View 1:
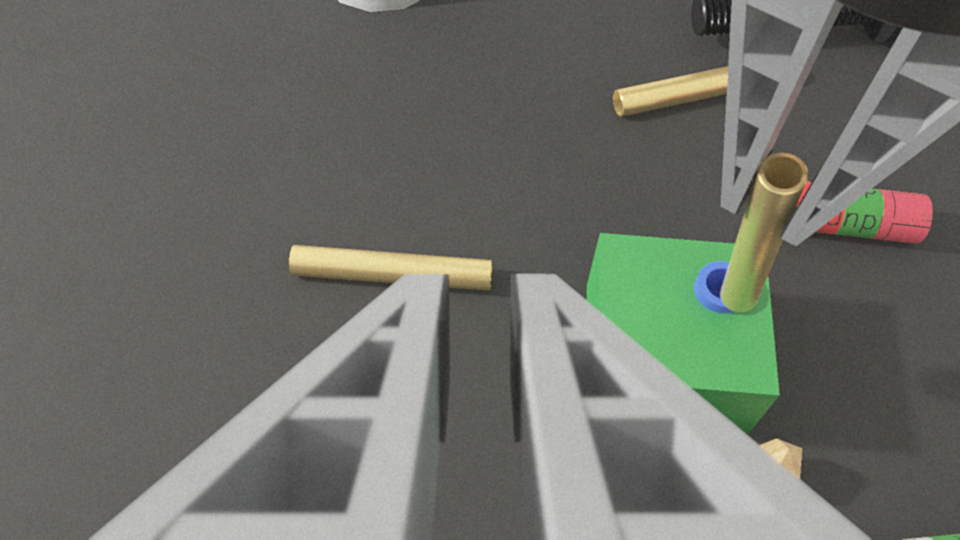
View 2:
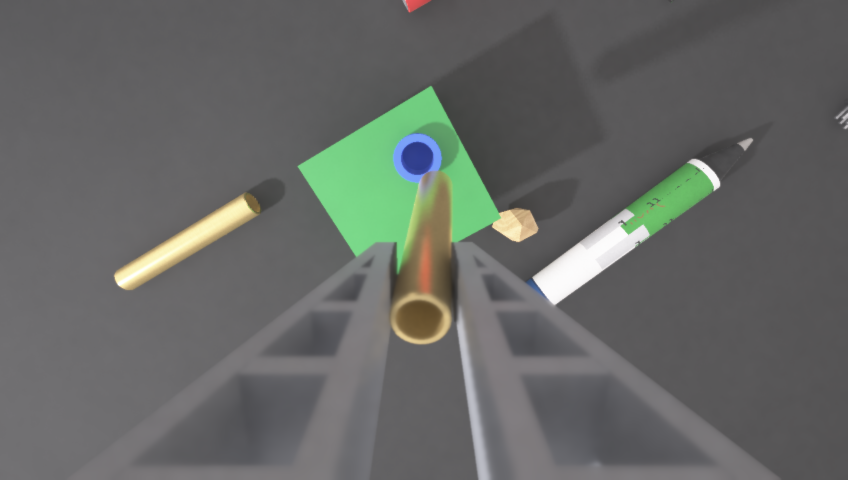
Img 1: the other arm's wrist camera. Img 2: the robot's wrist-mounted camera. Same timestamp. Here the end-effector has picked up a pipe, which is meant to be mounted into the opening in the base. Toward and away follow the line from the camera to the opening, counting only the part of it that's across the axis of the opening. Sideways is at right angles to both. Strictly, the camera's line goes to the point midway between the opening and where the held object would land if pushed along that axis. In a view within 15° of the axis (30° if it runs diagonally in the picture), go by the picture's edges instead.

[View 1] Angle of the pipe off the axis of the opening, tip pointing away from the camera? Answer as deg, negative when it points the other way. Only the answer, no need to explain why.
9

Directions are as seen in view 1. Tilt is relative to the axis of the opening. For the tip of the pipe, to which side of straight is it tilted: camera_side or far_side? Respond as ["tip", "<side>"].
["tip", "far_side"]

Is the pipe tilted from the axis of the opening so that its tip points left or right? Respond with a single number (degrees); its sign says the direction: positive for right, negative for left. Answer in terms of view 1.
4

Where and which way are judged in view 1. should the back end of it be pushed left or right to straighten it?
right

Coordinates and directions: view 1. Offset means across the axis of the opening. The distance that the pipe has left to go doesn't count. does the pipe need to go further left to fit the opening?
yes

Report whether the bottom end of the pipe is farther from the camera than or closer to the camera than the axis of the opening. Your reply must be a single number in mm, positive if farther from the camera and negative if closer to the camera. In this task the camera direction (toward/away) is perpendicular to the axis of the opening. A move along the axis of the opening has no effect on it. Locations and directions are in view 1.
-9.4
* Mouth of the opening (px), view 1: (723, 283)
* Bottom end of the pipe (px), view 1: (739, 295)
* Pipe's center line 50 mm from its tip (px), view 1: (763, 228)
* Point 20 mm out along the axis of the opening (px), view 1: (738, 255)
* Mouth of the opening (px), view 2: (417, 158)
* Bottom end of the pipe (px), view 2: (435, 186)
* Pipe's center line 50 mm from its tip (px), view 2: (428, 247)
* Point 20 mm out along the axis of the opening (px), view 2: (416, 164)
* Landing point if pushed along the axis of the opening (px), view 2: (434, 181)
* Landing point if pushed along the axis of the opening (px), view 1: (729, 311)

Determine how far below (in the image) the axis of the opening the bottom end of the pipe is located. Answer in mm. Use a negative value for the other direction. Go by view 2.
9.1

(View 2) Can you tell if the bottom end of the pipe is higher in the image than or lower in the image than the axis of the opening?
Lower
